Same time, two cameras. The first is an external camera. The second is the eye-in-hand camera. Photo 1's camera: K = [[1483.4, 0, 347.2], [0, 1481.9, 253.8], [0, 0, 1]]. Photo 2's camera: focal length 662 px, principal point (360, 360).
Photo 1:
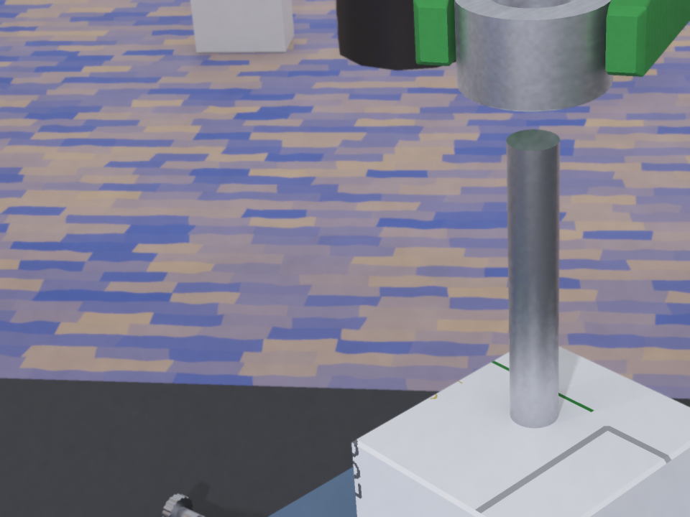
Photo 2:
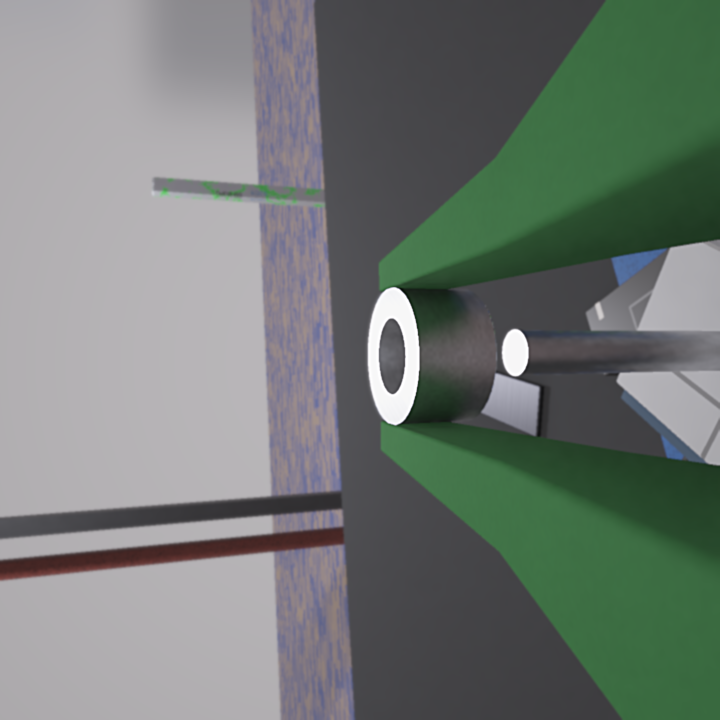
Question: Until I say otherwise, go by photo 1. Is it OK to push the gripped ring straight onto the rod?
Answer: Yes. It's lined up and straight, so guide it straight on.
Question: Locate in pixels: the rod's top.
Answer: (533, 139)
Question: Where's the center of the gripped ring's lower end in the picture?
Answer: (534, 82)
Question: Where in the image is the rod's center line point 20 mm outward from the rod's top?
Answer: (532, 5)
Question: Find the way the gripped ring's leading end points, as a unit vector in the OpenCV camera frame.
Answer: [0.06, 0.88, 0.47]
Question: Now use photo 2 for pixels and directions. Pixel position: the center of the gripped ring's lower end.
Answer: (464, 355)
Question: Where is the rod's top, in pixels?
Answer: (515, 352)
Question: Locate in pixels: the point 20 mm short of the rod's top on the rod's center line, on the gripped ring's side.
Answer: (405, 353)
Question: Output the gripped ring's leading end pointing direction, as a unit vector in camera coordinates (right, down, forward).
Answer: [0.95, -0.01, 0.32]
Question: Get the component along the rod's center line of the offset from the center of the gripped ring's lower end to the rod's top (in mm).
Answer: 9
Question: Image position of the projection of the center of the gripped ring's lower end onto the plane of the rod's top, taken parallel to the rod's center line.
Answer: (512, 354)
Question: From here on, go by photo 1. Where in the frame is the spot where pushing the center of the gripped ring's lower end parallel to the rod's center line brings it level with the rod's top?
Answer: (534, 142)
